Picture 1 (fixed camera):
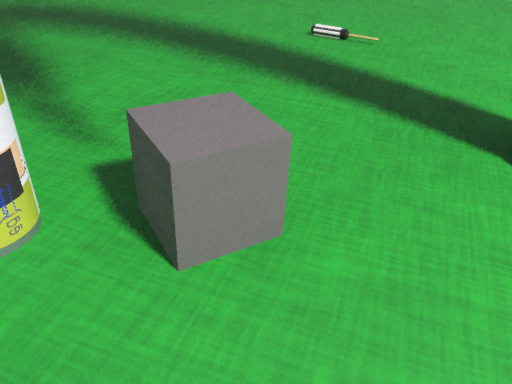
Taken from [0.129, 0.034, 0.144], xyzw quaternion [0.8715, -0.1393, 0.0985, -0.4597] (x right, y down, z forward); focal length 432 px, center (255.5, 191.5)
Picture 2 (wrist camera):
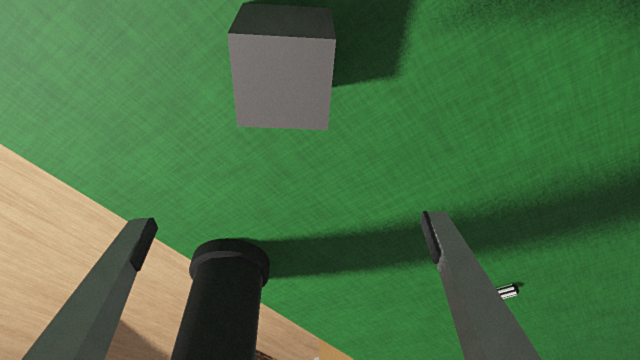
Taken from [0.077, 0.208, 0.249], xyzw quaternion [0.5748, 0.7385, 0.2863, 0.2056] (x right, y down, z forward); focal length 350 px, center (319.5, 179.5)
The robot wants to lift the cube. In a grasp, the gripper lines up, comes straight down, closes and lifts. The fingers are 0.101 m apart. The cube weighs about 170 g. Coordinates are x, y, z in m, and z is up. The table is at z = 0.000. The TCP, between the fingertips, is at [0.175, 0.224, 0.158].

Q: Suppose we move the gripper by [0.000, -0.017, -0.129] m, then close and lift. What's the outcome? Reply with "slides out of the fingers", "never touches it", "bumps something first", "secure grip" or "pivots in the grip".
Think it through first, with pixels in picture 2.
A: Open fingertips: [194, 69] and [349, 66]
Their height above the table: 0.029 m
Way in: clear.
The fingers overlap it by 0.028 m from their tips.
Width at the pads: 0.057 m
Once gripped, the pads press on it head-on.
Weight: about 170 g
Center of mass: [284, 66], 0.001 m horizontally from the middle of where it's gripped
The pads can hold that.
Answer: secure grip

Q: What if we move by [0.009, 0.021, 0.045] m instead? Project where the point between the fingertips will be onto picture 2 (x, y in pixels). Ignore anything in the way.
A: [344, 357]

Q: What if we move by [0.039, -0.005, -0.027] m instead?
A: [266, 228]
